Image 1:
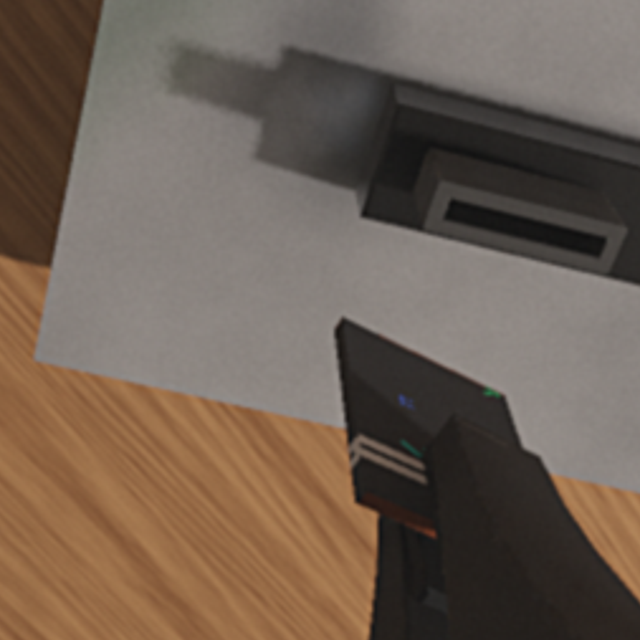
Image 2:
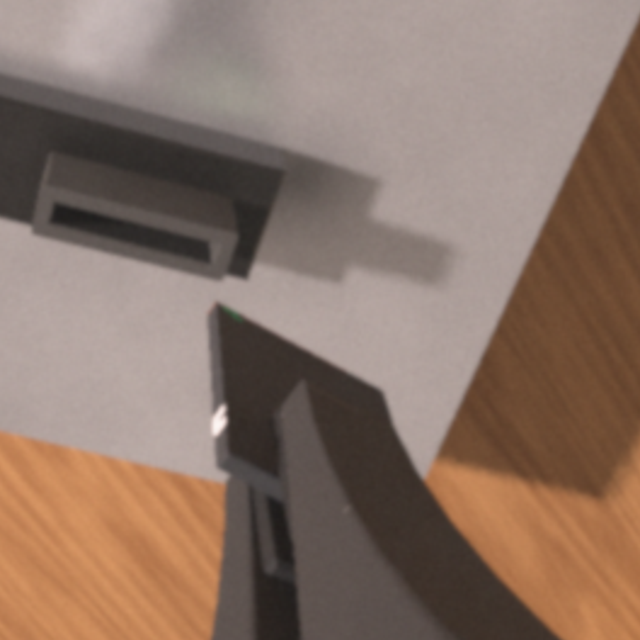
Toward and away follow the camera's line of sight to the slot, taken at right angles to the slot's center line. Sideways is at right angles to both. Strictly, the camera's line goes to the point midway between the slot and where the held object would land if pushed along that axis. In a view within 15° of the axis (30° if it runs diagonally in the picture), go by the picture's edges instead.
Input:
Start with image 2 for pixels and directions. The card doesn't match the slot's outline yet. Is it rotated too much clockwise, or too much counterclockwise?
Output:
It's rotated too much clockwise.
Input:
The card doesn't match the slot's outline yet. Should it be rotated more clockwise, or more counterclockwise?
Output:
It should be rotated more counterclockwise.
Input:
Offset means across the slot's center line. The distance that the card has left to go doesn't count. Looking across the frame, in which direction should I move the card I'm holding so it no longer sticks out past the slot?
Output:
To the left.
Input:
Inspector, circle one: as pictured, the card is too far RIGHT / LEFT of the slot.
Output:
Right
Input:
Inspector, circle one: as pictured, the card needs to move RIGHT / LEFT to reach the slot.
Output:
Left
